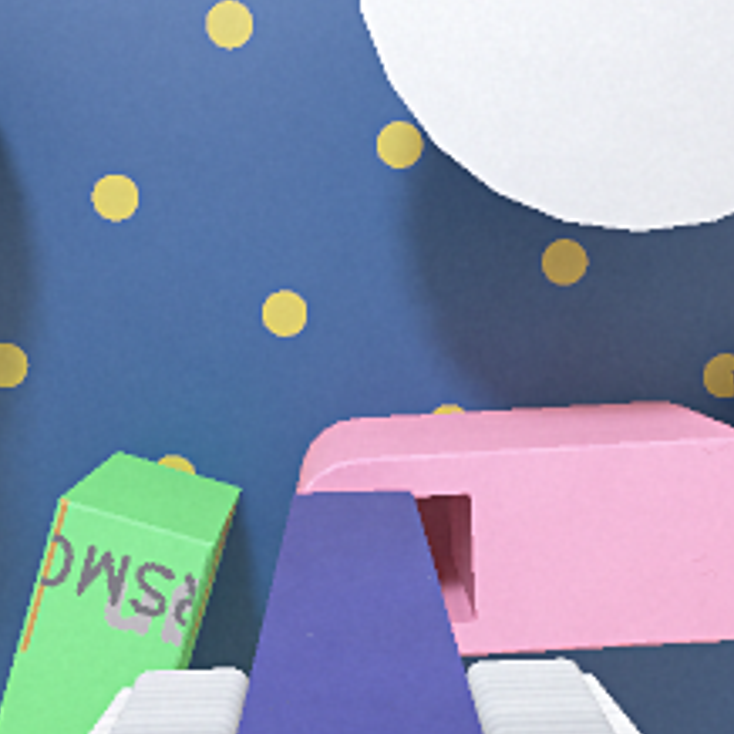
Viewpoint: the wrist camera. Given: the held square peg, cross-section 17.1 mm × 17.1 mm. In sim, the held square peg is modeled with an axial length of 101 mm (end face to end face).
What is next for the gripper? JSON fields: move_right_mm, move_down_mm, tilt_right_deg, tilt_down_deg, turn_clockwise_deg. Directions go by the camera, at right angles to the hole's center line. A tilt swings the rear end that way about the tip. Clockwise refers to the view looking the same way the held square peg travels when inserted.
{"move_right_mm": 8.0, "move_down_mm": 2.6, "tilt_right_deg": 0, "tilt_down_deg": 0, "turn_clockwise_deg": -2}
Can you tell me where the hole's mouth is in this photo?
(407, 561)
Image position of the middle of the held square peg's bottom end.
(354, 549)
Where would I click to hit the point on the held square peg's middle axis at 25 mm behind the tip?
(355, 591)
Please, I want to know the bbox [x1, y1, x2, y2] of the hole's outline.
[338, 493, 476, 629]
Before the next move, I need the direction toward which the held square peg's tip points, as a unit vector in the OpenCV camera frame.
[-0.02, -0.13, 0.99]
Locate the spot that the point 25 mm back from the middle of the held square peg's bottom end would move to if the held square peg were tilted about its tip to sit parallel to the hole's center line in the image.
(355, 591)
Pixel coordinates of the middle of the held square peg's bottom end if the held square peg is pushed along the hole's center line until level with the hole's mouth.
(354, 544)
